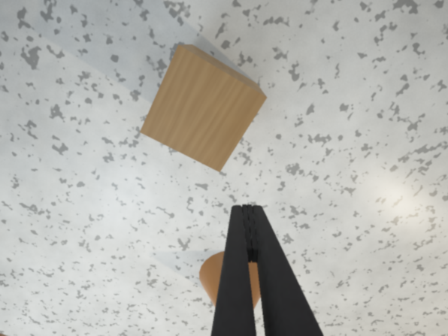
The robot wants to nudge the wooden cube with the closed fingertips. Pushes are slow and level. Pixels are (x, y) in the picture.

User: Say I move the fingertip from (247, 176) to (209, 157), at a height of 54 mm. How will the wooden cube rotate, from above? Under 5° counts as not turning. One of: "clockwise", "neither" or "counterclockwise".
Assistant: clockwise
